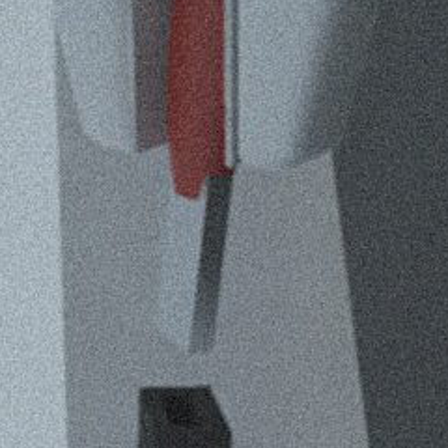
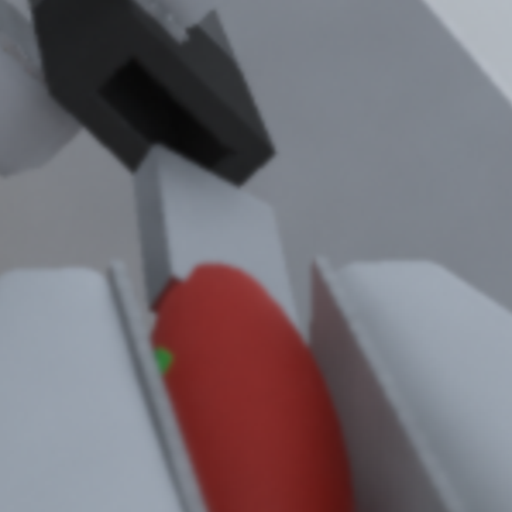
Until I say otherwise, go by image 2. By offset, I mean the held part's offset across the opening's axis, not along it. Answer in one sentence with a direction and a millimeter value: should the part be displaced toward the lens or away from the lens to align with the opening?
It should be displaced 2.5 mm toward the lens.
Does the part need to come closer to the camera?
Yes.
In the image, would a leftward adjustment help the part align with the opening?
Yes
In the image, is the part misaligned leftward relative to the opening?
No
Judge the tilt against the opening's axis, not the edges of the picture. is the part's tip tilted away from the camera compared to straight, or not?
no
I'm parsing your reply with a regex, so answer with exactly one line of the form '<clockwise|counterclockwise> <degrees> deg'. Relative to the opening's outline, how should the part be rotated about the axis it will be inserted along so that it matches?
clockwise 15 deg
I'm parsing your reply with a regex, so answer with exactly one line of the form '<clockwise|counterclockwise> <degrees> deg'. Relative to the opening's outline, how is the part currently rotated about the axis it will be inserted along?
counterclockwise 15 deg
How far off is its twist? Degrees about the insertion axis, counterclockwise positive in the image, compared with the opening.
+15
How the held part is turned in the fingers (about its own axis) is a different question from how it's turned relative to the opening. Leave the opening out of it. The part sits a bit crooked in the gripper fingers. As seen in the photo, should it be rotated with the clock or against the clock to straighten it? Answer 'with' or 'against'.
against
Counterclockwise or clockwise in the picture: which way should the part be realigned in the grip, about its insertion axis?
counterclockwise
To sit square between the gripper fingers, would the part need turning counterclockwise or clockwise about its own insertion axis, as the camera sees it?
Counterclockwise
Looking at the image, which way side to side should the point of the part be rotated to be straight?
Left
